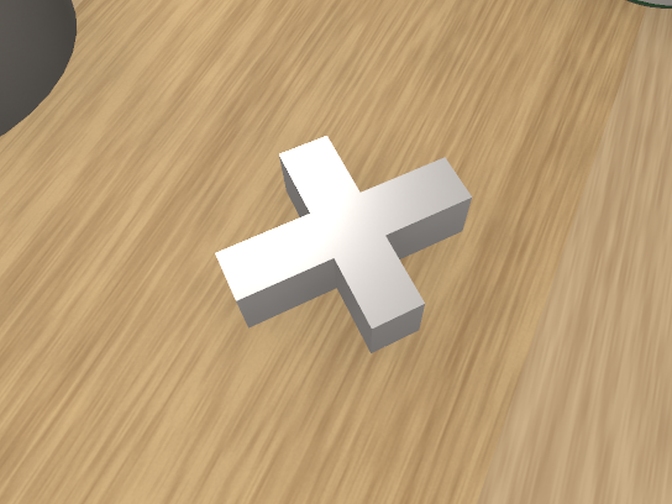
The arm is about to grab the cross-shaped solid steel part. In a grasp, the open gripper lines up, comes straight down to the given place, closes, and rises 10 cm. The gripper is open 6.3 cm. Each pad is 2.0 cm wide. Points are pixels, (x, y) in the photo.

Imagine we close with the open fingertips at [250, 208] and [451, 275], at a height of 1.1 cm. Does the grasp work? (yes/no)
yes
